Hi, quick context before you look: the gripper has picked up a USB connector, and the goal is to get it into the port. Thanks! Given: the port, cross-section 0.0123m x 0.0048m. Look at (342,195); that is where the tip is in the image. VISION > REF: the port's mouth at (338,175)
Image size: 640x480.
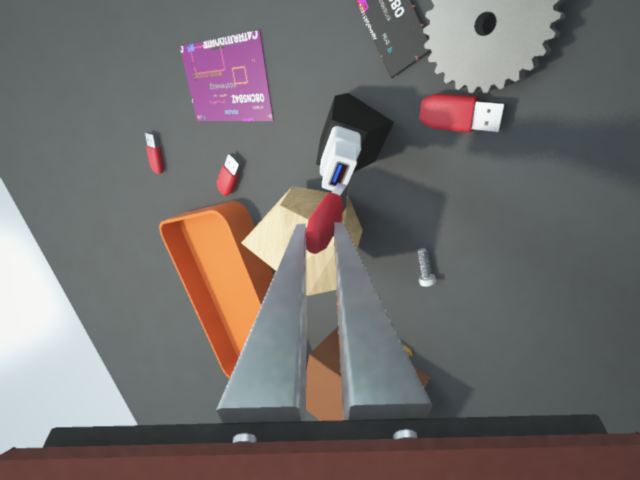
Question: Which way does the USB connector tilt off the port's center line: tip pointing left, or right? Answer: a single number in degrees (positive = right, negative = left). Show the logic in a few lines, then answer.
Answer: Tip at (342,195)
30 mm back along its center line: (319,231)
If it were straight, that would be at (339,239)
The difference has a component of 20.8 px left
At about 2.55 px/mm, that's 20.8 / 2.55 = 8.2 mm
Its back end leans asin(8.2 / 30) = 16° that way, so its tip points right
So: 16
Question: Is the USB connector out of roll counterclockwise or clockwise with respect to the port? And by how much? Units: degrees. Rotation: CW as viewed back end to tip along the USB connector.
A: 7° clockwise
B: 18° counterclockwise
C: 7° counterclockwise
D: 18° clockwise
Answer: B
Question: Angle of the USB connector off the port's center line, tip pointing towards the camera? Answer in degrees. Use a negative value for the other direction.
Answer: -4
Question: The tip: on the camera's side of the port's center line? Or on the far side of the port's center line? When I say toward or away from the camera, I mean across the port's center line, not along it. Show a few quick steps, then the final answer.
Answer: Tip at (342,195), port at (338,175)
Gap along the axis ≈ 7.6 mm
Pushed straight in, it lands at (342,185)
Its miss has a component of 10.5 px away from the camera
Scale that way ≈ 1.84 px/mm
Offset = 10.5 / 1.84 = 5.7 mm
So: Far side
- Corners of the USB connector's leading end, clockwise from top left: (337,182), (347,184), (346,207), (337,205)
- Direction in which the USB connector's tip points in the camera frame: [0.34, -0.57, 0.75]
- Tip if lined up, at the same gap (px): (338,184)
